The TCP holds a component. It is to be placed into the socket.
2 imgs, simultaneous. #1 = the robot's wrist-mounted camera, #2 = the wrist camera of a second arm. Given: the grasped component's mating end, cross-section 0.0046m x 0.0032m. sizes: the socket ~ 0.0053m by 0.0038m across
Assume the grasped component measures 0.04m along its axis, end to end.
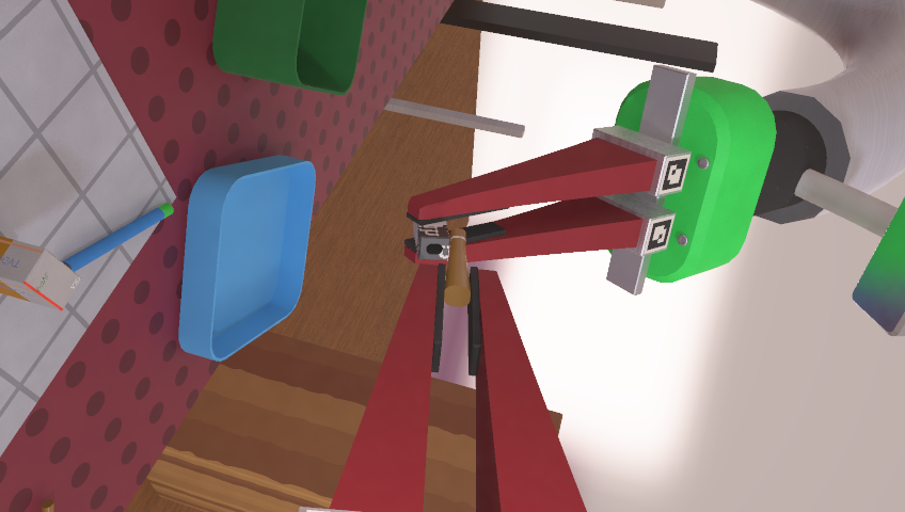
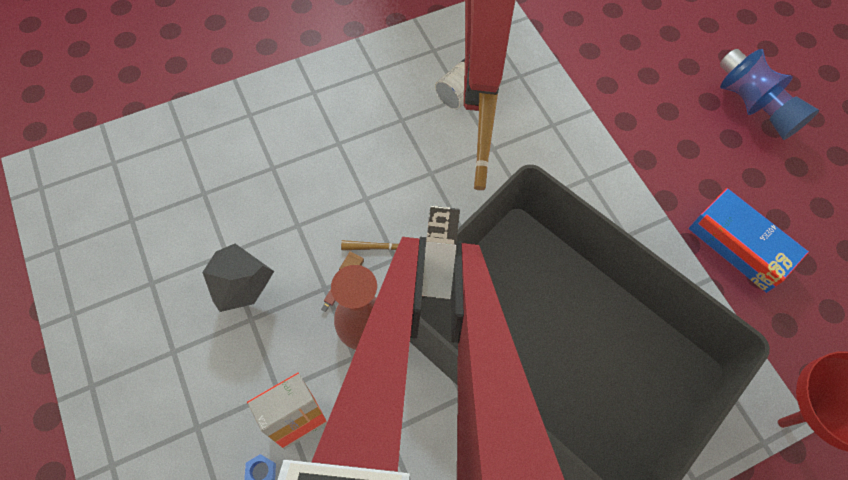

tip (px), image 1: x=458, y=232
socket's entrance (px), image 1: x=434, y=249
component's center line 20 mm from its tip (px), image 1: x=457, y=261
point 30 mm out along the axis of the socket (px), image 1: x=445, y=295
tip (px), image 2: x=479, y=188
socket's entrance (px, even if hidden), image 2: x=444, y=208
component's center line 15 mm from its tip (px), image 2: x=484, y=136
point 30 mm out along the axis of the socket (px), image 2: x=456, y=104
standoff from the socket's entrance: 6 mm
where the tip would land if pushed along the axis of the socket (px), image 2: x=477, y=210
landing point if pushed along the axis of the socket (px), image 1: x=455, y=225

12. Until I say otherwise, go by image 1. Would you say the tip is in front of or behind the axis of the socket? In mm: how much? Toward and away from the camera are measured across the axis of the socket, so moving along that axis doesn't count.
6 mm in front

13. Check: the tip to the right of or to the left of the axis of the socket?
right

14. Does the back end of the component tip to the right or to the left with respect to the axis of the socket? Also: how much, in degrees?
7 degrees left

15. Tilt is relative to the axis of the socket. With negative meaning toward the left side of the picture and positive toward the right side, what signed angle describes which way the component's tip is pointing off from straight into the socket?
+7°

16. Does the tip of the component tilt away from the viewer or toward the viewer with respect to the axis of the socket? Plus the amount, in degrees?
3 degrees away

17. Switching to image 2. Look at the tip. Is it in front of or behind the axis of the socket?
in front

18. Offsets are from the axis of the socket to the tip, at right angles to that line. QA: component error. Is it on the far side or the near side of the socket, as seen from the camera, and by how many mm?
Near side, 5 mm
